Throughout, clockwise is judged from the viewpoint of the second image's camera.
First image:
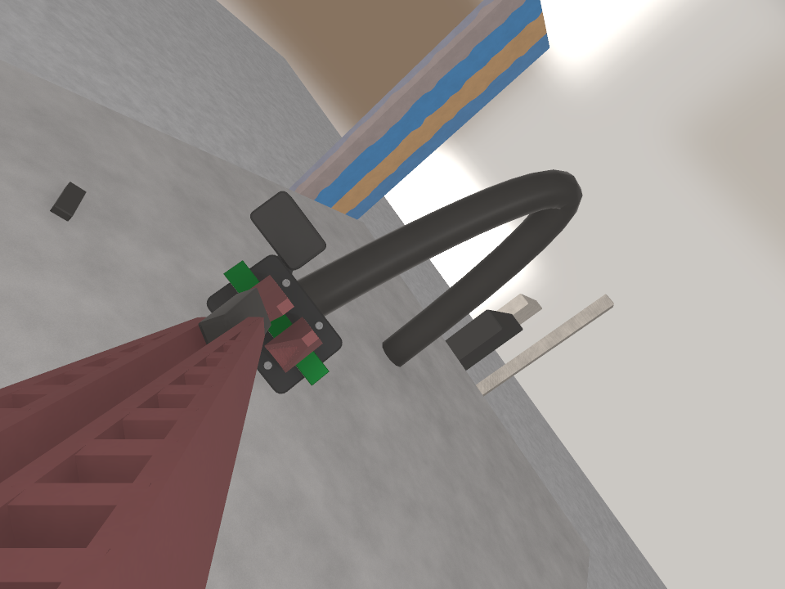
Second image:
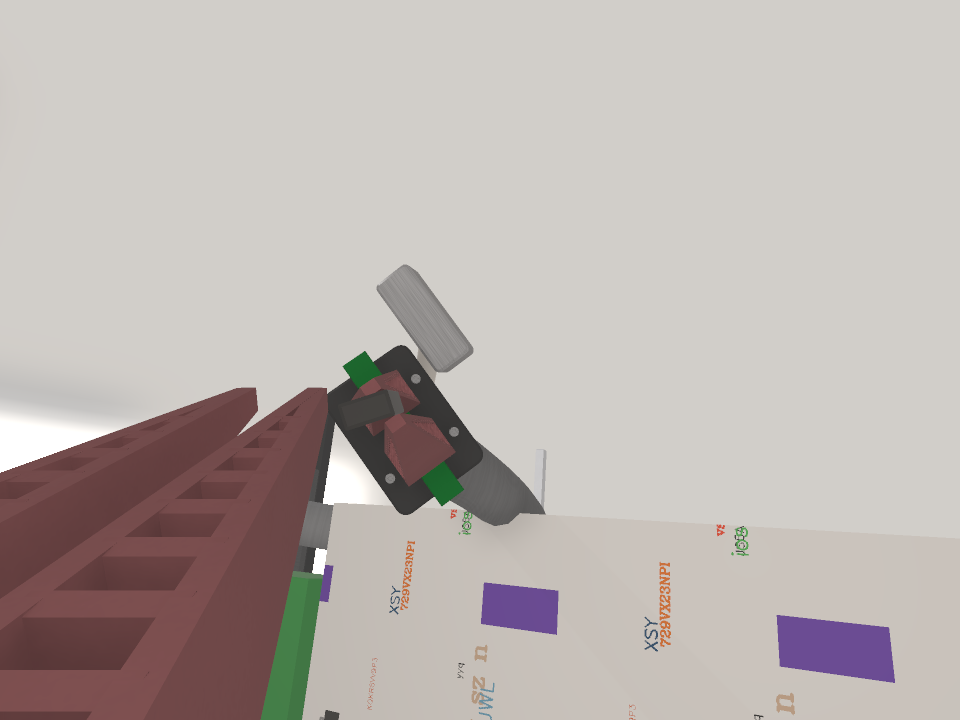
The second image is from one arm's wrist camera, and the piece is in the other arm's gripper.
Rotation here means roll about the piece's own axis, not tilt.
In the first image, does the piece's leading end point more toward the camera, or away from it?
Away
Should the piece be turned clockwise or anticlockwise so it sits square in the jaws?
Anticlockwise
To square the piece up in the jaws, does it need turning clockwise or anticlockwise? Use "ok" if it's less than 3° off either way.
Anticlockwise
